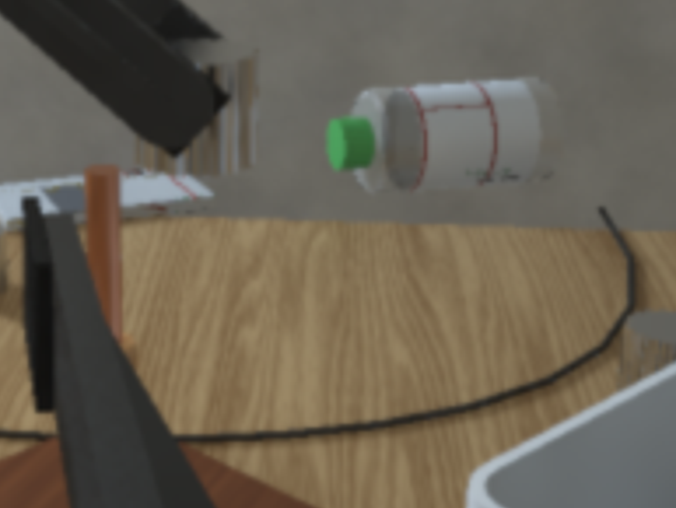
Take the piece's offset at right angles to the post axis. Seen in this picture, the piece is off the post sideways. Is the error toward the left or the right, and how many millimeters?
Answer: Toward the right, 17.9 mm
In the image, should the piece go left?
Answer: Yes
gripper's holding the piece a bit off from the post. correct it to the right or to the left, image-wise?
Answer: to the left
